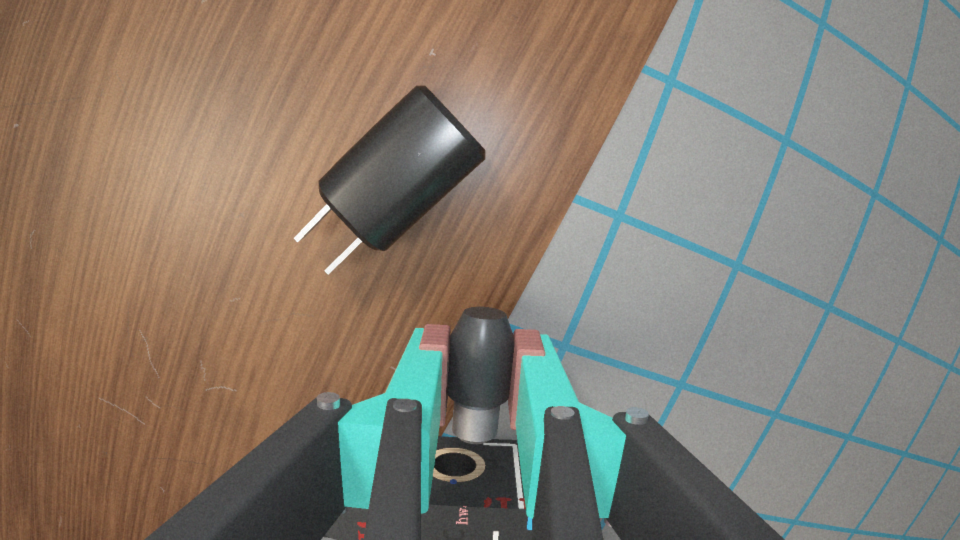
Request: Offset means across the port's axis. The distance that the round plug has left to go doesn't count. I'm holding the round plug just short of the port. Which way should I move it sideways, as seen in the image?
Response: Left.
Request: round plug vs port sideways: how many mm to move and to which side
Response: 5.4 mm, left
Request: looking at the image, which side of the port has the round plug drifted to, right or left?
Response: right
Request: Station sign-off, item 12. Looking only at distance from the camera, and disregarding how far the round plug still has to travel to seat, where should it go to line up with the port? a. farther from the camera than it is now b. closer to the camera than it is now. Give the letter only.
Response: a
